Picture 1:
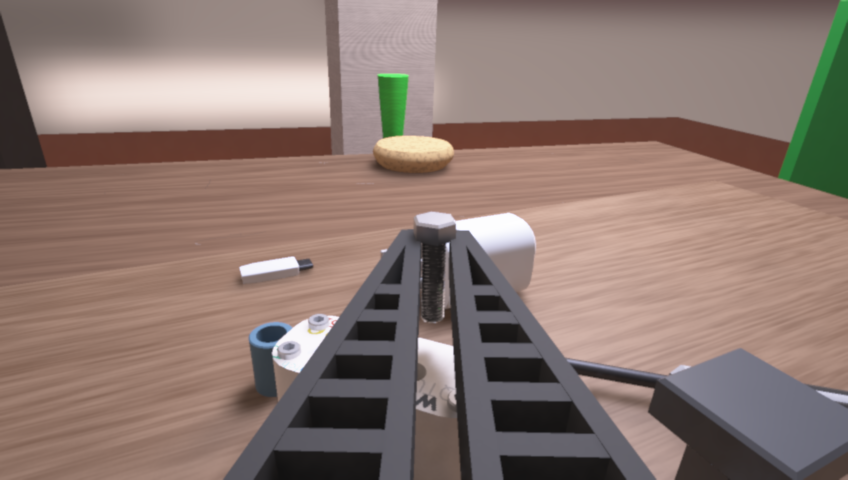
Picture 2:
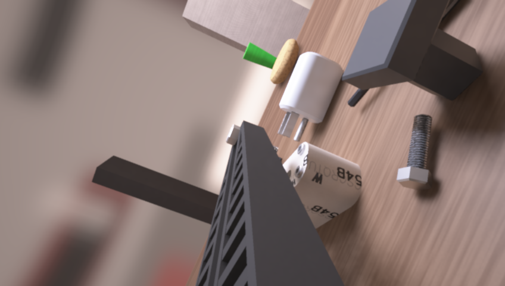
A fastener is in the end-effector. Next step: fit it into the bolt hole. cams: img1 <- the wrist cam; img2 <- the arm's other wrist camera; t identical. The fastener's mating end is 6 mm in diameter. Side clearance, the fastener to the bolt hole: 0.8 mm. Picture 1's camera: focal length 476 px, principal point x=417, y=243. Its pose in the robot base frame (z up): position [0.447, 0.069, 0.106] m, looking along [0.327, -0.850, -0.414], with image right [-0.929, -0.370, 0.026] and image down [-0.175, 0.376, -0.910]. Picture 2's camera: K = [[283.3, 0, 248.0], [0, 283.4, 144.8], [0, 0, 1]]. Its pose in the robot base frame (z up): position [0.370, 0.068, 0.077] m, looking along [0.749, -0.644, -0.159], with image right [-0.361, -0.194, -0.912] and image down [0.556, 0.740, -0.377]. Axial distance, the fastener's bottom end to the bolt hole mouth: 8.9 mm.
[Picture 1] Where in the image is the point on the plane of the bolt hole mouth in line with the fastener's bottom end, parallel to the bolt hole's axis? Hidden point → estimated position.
x=430, y=346

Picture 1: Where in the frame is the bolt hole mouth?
x=411, y=371

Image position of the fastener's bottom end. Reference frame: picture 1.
x=432, y=317

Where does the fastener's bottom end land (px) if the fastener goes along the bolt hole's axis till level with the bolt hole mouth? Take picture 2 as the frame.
x=290, y=158

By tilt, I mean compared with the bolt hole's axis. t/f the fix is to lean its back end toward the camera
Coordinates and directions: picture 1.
true

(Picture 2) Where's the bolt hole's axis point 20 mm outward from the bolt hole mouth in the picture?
x=252, y=162

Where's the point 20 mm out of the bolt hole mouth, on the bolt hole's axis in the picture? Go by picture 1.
x=413, y=300

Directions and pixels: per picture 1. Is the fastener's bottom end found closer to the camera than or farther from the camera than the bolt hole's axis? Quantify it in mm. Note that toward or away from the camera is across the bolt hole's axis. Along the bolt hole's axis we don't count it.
Farther, 10 mm

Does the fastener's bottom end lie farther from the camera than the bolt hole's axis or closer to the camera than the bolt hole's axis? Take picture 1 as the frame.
Farther

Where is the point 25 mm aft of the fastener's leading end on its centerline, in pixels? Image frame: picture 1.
x=434, y=225

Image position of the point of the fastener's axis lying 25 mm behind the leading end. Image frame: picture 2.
x=232, y=134

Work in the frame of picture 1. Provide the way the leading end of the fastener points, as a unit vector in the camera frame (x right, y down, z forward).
[-0.01, 0.92, 0.39]

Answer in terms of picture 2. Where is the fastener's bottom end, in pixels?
x=275, y=152

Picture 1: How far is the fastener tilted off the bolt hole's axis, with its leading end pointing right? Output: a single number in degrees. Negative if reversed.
1.0

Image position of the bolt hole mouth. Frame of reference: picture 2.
x=287, y=176

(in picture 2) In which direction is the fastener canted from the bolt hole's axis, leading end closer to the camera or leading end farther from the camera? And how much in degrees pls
Closer, 2.0 deg

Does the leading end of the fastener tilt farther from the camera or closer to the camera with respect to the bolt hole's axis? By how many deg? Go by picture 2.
Closer, 2.0 deg
